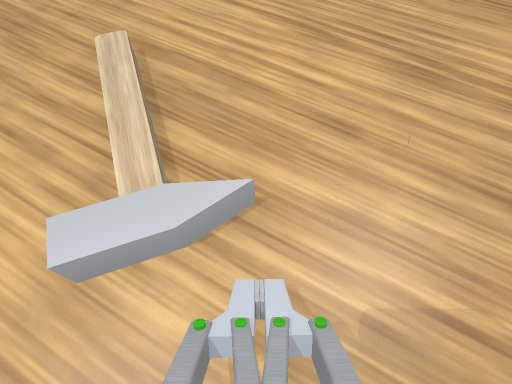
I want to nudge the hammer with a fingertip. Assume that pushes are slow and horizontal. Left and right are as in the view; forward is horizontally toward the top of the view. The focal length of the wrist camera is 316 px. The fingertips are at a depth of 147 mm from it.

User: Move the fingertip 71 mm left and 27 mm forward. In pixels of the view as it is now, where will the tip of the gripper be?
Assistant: (119, 235)

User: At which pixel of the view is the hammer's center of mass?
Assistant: (142, 213)

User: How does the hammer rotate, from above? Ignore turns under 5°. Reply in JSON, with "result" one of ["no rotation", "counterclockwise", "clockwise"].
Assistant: {"result": "clockwise"}
